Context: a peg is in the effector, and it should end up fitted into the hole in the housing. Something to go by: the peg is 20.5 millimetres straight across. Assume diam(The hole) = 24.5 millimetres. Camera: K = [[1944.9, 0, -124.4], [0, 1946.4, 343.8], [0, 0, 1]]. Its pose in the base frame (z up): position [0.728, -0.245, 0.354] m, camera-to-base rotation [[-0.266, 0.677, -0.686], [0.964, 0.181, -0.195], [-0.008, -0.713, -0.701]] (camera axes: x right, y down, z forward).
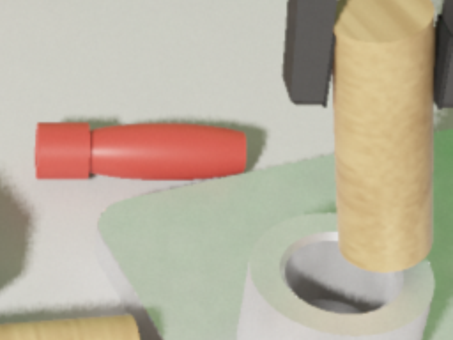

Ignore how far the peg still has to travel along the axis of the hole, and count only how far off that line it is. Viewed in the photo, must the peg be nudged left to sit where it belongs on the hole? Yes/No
Yes
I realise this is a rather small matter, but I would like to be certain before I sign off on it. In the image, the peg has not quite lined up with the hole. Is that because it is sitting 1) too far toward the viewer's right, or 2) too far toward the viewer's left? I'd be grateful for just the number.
1
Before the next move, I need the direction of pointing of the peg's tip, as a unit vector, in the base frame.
[-0.04, 0.18, -0.98]
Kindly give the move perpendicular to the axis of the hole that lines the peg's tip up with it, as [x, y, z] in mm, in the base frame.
[9.4, -8.2, 0.0]
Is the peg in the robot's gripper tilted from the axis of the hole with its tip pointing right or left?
Right
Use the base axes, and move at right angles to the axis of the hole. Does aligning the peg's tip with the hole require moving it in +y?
No
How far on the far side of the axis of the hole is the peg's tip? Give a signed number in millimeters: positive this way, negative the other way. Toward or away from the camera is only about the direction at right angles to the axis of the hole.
9.8
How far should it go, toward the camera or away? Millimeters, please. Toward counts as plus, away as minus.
+9.8 mm
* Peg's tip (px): [384, 241]
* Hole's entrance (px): [341, 272]
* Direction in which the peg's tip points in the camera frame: [0.19, 0.71, 0.68]
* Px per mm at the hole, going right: 4.6
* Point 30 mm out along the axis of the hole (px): [364, 167]
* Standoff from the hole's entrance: 3.0 mm
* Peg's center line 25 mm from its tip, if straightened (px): [405, 153]
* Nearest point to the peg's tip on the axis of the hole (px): [343, 262]
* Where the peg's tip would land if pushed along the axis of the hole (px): [382, 251]
